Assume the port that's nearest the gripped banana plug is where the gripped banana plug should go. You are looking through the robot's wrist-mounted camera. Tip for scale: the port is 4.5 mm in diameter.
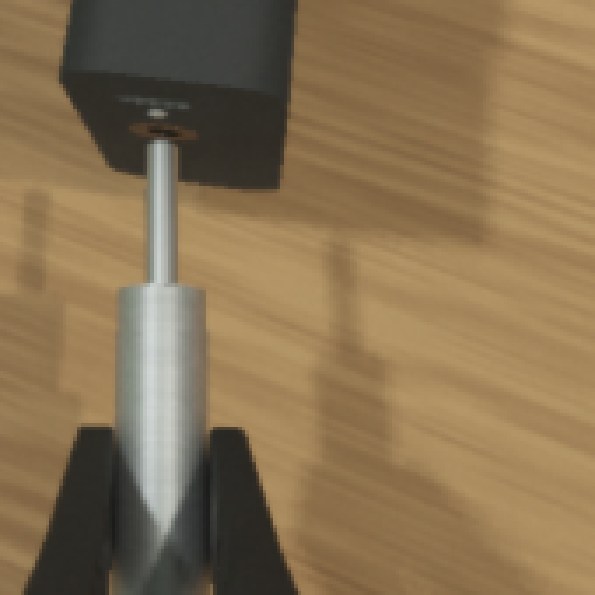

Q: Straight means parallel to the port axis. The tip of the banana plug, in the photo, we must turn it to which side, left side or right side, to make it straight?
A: right
